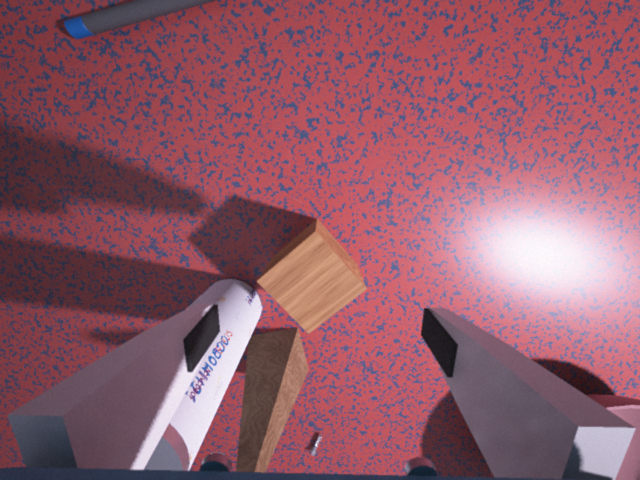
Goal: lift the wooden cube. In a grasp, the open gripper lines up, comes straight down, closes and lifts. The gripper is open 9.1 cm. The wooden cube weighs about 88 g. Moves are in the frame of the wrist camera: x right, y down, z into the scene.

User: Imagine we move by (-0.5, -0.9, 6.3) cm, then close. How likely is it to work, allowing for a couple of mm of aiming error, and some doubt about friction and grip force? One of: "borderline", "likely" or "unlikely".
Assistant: likely
